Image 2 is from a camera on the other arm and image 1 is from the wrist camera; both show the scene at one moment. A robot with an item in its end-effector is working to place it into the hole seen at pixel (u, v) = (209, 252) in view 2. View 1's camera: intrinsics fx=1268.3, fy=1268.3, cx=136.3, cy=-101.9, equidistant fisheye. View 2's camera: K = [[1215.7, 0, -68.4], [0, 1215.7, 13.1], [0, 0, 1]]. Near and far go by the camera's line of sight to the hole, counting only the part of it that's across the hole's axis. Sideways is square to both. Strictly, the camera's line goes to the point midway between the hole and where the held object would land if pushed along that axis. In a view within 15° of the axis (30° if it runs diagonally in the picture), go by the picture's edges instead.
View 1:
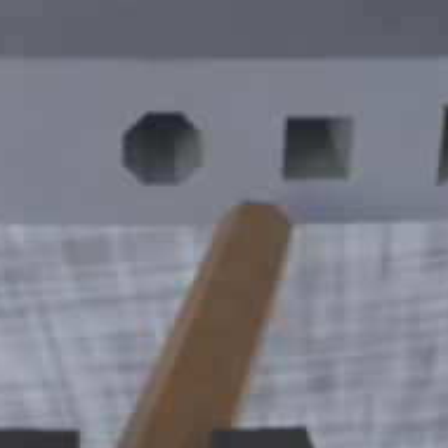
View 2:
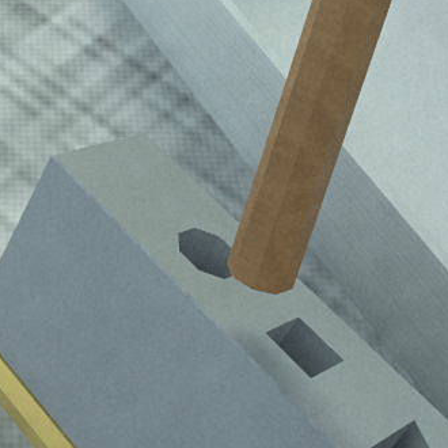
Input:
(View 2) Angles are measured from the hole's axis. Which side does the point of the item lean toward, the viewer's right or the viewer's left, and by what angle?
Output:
The viewer's right, 12°
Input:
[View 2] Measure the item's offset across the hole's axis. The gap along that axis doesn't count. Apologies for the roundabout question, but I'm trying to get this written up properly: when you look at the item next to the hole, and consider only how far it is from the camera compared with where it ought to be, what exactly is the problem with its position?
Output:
It's too close to the camera
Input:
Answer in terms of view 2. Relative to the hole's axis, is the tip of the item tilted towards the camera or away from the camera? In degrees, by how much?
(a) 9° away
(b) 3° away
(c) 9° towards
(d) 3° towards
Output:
c
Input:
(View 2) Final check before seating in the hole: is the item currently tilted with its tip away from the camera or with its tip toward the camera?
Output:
It is tilted with its tip 9° toward the camera.
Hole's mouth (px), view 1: [163, 149]
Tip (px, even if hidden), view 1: [257, 232]
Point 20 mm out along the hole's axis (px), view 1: [169, 207]
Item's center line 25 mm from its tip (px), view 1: [230, 304]
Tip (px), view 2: [258, 278]
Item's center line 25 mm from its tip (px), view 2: [301, 150]
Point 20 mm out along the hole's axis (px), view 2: [256, 175]
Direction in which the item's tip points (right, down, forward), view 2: [-0.22, 0.93, 0.28]
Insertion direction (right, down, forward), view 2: [-0.32, 0.81, 0.50]
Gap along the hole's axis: 10.4 mm
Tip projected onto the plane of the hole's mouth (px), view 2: [232, 318]
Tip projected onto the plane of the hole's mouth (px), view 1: [249, 202]
